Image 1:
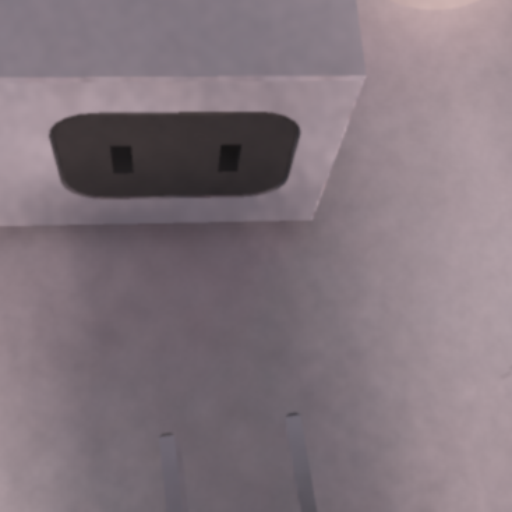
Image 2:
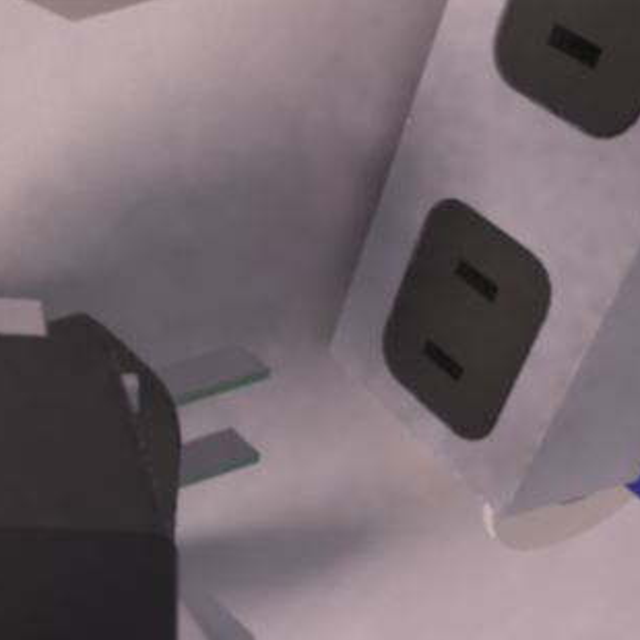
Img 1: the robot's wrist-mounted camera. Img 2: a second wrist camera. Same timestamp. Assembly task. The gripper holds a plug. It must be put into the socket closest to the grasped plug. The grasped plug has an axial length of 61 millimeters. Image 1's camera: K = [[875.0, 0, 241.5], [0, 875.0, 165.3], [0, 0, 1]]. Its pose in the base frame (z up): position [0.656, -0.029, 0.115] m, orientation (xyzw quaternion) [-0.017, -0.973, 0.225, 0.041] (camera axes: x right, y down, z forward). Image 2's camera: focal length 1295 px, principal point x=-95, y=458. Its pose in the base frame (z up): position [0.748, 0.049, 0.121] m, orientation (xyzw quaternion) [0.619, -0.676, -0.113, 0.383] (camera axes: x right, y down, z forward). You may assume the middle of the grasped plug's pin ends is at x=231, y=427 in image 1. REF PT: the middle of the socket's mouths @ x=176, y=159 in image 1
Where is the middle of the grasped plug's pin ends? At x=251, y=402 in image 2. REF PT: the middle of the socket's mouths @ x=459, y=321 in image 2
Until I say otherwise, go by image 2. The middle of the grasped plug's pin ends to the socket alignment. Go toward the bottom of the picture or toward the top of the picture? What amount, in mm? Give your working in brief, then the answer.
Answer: Tip at x=251, y=402, socket at x=459, y=321
Gap along the axis ≈ 31.3 mm
Pushed straight in, it lands at x=450, y=356
Its miss has a component of 32.7 px toward the bottom of the picture
Scale that way ≈ 7.65 px/mm
Offset = 32.7 / 7.65 = 4.3 mm
So: up, 4.3 mm
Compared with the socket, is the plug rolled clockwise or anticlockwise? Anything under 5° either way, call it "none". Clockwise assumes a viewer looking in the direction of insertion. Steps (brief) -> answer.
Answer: Across its tip, its midline runs from x=247, y=448 to x=257, y=354
Matched to the socket, that would run from x=243, y=444 to x=261, y=358
So it's rolled about 7° anticlockwise
So: anticlockwise
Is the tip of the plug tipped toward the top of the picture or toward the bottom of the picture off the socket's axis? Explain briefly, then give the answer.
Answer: Tip at x=251, y=402
10 mm back along its center line: x=182, y=425
If it were straight, that would be at x=182, y=418
The difference has a component of 6.1 px toward the bottom of the picture
At about 8.21 px/mm, that's 6.1 / 8.21 = 0.7 mm
Its tail end leans asin(0.7 / 10) = 4° that way, so its tip points toward the top of the picture
So: up
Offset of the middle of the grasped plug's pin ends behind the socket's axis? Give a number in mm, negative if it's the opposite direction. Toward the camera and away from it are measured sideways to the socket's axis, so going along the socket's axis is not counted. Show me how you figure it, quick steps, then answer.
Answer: Image 2: tip at x=251, y=402, socket at x=459, y=321
Image 1: tip at x=231, y=427, socket at x=176, y=159
Let g be the gap along the axis, d the offset away from image 2's camera, and s the offset downward in image 2
s ≈ 4.3 mm
In image 2 it looks 25.0 mm out along the axis: 0.74 g + 0.68 d - 0.01 s = 25.0
In image 1 it looks 5.1 mm across the axis (right is positive): 0.69 d + 0.73 s = 5.1
Solving: g = 31.2 mm, d = 2.8 mm
So: 2.8
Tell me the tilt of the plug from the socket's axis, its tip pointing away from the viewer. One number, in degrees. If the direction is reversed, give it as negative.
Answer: -3
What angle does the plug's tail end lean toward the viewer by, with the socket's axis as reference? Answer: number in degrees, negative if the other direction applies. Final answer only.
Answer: -3
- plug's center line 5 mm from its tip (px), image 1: x=238, y=478
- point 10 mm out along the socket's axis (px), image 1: x=177, y=238
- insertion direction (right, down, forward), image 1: [-0.05, -0.90, 0.44]
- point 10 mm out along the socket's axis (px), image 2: x=397, y=335
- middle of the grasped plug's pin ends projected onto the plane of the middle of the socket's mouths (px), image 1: x=219, y=155
